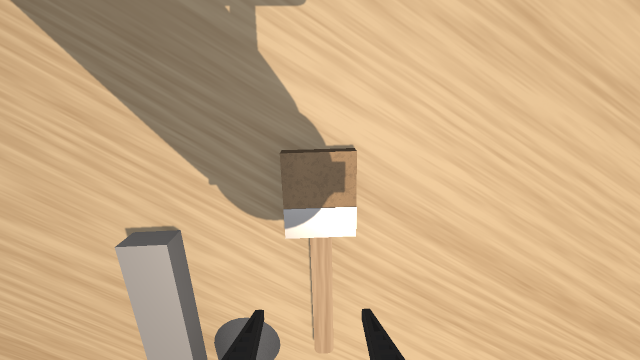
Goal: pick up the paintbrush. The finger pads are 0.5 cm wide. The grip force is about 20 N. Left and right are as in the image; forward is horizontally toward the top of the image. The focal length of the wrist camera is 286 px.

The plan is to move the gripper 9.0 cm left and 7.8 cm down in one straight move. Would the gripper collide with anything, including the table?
No.
